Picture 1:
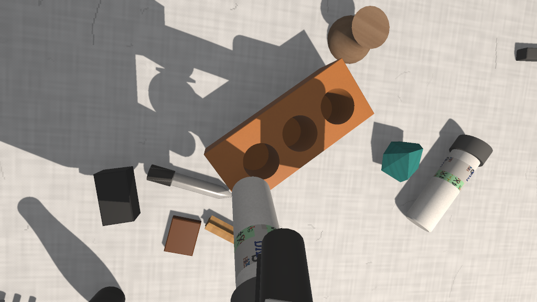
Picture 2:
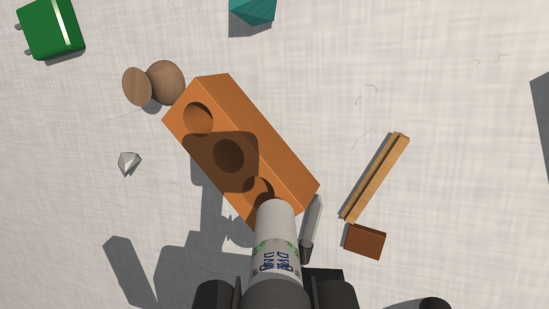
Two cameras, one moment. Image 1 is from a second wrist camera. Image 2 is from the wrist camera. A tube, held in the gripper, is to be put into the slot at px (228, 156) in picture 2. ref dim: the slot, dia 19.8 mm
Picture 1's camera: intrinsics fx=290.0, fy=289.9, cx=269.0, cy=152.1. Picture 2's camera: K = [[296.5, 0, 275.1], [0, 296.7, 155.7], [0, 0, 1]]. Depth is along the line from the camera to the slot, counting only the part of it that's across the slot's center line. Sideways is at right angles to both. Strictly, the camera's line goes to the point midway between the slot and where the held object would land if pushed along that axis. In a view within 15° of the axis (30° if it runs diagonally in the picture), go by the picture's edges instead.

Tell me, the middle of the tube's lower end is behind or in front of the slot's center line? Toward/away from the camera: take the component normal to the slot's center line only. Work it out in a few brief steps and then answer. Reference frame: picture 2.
Picture 2: tip at [275, 214], slot at [228, 156]
Picture 1: tip at [251, 191], slot at [300, 133]
Let g be the gap along the axis, d the offset away from picture 2's camera, and s the offset downward in picture 2
s ≈ 39.6 mm
In picture 2 it looks -4.8 mm out along the axis: 0.59 g + 0.79 d - 0.16 s = -4.8
In picture 1 it looks -19.5 mm out along the axis: 0.3 g - 0.68 d - 0.67 s = -19.5
Solving: g = 10.3 mm, d = -5.8 mm
Final answer: in front
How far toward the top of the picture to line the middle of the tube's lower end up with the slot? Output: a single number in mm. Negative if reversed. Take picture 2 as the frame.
39.6
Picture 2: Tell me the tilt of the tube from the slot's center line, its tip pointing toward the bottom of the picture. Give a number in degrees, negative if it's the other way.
-15
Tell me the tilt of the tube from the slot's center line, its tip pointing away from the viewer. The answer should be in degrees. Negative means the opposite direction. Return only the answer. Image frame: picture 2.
16
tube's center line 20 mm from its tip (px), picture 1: [254, 218]
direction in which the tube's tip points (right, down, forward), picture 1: [-0.14, -0.47, 0.87]
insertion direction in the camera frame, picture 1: [-0.19, -0.11, 0.98]
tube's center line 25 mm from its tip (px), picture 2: [275, 244]
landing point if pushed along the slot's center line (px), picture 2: [282, 205]
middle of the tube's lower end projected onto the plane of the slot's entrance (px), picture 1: [248, 186]
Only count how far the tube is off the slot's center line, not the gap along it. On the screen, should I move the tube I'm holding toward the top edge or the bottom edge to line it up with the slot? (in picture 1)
top
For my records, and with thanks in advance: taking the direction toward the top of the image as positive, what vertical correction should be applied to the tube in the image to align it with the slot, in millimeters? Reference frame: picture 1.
+28.2 mm
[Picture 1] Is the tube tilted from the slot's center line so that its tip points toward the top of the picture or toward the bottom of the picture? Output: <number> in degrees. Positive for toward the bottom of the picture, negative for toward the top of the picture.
-22
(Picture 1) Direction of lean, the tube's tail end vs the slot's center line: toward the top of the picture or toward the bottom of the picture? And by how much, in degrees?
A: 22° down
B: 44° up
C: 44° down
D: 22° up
A
